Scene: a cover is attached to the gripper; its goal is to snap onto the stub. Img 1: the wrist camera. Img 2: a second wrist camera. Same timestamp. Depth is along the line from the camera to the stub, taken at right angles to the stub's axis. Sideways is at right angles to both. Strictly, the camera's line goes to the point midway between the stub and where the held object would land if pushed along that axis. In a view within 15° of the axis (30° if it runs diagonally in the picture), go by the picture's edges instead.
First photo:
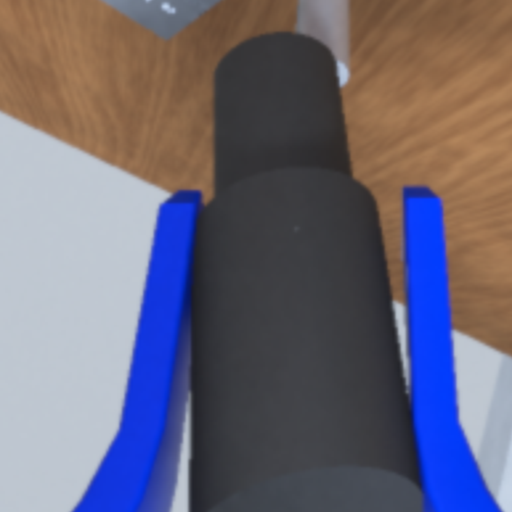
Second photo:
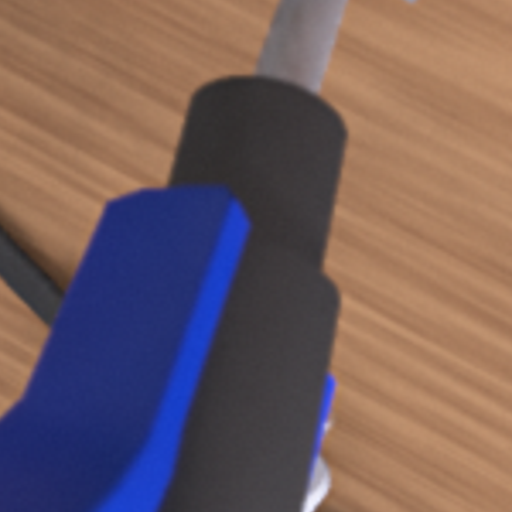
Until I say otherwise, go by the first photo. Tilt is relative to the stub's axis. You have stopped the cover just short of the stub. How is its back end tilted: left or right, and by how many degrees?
Right, 8°

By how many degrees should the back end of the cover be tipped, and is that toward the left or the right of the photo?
8°, toward the left.

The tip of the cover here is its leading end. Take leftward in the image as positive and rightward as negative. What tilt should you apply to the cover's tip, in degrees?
-8°

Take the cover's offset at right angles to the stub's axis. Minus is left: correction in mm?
5 mm

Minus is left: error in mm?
-5 mm

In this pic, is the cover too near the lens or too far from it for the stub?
Too near

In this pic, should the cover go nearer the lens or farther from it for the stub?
Farther
